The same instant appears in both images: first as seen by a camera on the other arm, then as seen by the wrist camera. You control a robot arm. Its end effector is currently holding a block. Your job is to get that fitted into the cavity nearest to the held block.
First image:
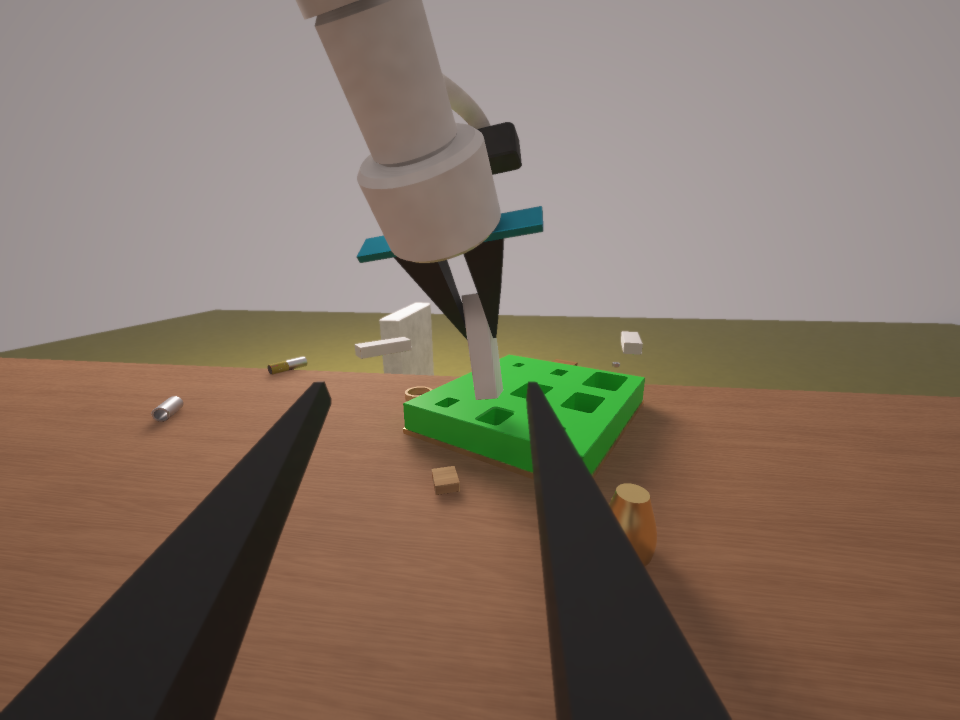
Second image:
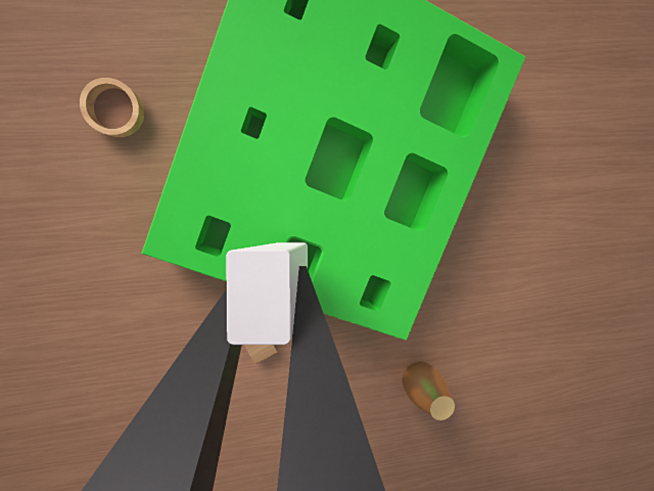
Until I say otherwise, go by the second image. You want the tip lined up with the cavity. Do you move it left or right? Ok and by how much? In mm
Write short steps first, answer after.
Tip at (290, 268), cavity at (298, 266)
Gap along the axis ≈ 17.3 mm
Pushed straight in, it lands at (289, 262)
Its miss has a component of 9.0 px left
Scale that way ≈ 1.64 px/mm
Offset = 9.0 / 1.64 = 5.5 mm
=> right, 5.5 mm
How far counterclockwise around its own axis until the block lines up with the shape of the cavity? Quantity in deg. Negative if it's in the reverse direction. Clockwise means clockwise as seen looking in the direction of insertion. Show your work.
Across its tip, its midline runs from (290, 243) to (290, 293)
Matched to the cavity, that would run from (299, 244) to (281, 291)
So it's rolled about 21° counterclockwise
=> -21
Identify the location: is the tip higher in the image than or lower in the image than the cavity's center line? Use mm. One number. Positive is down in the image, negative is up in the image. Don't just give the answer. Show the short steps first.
Tip at (290, 268), cavity at (298, 266)
Gap along the axis ≈ 17.3 mm
Pushed straight in, it lands at (289, 262)
Its miss has a component of 4.2 px up in the image
Scale that way ≈ 1.61 px/mm
Offset = 4.2 / 1.61 = 2.6 mm
=> -2.6
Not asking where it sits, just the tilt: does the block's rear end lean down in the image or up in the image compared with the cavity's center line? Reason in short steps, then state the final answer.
Tip at (290, 268)
50 mm back along its center line: (276, 280)
If it were straight, that would be at (295, 294)
The difference has a component of 13.7 px up in the image
At about 2.38 px/mm, that's 13.7 / 2.38 = 5.8 mm
Its rear end leans asin(5.8 / 50) = 7° that way, so its tip points down in the image
=> up
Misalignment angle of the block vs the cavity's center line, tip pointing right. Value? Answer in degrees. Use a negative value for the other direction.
+9
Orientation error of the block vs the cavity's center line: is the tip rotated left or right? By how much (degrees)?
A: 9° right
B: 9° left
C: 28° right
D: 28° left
A
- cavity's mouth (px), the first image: (495, 415)
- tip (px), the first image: (489, 395)
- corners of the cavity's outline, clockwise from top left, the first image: (475, 419), (494, 406), (515, 411), (496, 425)
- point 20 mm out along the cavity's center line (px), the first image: (495, 393)
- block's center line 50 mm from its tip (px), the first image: (482, 336)
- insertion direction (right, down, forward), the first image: [0.01, 0.96, 0.28]
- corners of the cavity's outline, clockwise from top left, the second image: (290, 236), (323, 248), (305, 294), (272, 283)
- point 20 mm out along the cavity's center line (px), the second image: (300, 273)
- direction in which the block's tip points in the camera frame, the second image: [0.00, -0.03, 1.00]
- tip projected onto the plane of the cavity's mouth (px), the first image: (489, 413)
